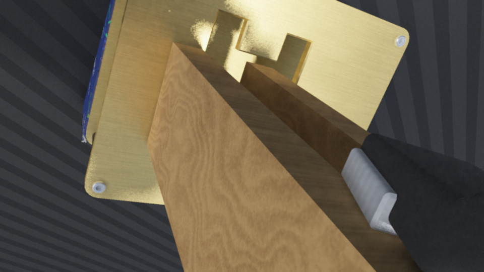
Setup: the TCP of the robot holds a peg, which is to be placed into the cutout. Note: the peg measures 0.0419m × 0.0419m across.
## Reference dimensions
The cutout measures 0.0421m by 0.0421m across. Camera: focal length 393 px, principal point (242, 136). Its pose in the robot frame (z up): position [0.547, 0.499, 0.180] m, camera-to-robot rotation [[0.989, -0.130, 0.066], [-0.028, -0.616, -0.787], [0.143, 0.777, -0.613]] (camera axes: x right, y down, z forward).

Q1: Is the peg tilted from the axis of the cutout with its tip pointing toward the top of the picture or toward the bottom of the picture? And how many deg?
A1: 0 deg
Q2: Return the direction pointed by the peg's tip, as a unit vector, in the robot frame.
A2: [-0.22, -0.41, -0.89]
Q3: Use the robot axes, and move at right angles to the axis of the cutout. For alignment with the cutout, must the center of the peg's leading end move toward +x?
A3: yes
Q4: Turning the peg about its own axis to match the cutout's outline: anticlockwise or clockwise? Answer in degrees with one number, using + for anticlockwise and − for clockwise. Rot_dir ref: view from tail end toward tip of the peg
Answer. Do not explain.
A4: -1
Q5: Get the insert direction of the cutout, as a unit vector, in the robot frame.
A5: [-0.21, -0.40, -0.89]
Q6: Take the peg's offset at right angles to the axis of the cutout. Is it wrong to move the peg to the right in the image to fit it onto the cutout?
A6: No
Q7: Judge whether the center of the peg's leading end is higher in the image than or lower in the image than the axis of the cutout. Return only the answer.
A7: lower
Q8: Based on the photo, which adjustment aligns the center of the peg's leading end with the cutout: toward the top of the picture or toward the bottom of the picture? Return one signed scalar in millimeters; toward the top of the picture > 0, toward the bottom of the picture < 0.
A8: +9
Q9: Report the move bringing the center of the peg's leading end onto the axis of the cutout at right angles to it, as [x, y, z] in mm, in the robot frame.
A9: [17.7, 5.5, -6.7]
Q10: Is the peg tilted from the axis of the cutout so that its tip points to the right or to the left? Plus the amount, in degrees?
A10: 0 deg
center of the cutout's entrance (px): (250, 78)
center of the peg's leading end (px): (210, 105)
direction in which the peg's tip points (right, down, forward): [-0.33, -0.41, 0.85]
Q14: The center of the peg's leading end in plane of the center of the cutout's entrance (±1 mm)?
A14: yes
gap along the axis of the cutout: 0 mm
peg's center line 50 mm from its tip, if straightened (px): (253, 165)
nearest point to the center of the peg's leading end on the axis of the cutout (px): (250, 78)
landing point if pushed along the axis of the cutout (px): (209, 105)
